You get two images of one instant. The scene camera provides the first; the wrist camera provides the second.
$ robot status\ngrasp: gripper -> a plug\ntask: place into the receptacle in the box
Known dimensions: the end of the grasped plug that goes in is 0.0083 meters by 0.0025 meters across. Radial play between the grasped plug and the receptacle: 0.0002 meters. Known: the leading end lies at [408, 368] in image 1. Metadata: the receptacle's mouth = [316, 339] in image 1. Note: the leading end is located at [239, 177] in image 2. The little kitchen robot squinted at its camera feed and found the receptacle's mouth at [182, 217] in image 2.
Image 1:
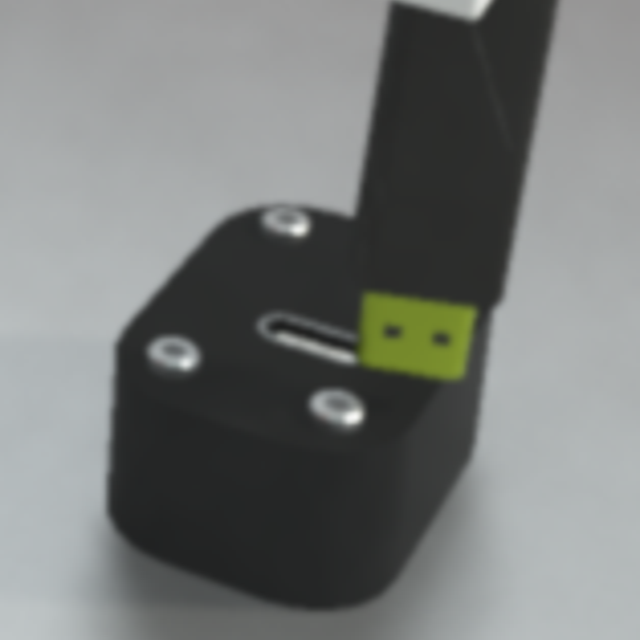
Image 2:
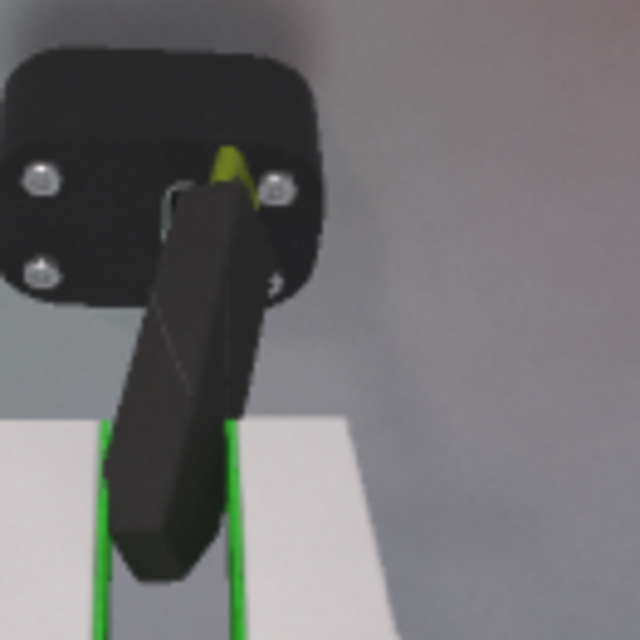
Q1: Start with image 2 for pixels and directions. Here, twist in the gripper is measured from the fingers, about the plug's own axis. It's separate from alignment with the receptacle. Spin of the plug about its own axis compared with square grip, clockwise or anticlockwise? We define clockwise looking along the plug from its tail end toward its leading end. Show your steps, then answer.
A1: Across its leading end, its midline runs from [227, 179] to [251, 175]
Square in the fingers, that would run from [226, 175] to [251, 178]
So it's rolled about 21° anticlockwise
So: anticlockwise
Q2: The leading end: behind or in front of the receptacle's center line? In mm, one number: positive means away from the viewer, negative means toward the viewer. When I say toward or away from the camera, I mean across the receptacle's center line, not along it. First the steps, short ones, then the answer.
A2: Image 2: leading end at [239, 177], receptacle at [182, 217]
Image 1: leading end at [408, 368], receptacle at [316, 339]
Let g be the gap along the axis, d the offset away from image 2's camera, and s the offset to the right in image 2
s ≈ 6.0 mm
In image 2 it looks -4.0 mm out along the axis: 0.68 g + 0.74 d - 0.02 s = -4.0
In image 1 it looks 7.0 mm across the axis (right is positive): -0.98 d - 0.21 s = 7.0
Solving: g = 3.5 mm, d = -8.4 mm
So: -8.4
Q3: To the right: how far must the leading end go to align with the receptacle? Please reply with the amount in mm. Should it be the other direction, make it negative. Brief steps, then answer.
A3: Leading end at [239, 177], receptacle at [182, 217]
Gap along the axis ≈ 3.5 mm
Pushed straight in, it lands at [238, 154]
Its miss has a component of 57.9 px to the right
Scale that way ≈ 9.67 px/mm
Offset = 57.9 / 9.67 = 6.0 mm
So: -6.0
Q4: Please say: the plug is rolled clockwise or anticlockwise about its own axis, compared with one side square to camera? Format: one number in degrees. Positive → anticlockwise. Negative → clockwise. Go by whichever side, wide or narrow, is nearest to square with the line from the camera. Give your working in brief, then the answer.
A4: Across its leading end, its midline runs from [227, 179] to [251, 175]
Square to the camera, that would run from [227, 174] to [251, 179]
So it's rolled about 29° anticlockwise
So: 29
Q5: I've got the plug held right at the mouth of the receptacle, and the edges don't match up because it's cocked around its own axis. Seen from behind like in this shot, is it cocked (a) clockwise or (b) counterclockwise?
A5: b
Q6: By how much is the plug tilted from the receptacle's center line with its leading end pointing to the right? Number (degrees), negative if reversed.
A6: 11
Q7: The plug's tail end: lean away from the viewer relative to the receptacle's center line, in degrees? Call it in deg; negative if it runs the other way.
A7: -1
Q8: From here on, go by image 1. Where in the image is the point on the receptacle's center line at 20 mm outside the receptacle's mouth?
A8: [338, 124]
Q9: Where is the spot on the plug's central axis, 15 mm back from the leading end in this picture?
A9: [439, 187]
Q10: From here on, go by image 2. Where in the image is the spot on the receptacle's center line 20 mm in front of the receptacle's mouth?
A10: [183, 357]
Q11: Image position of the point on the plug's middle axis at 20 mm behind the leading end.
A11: [205, 317]
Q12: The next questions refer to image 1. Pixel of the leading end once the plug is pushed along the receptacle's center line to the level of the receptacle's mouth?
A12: [403, 405]
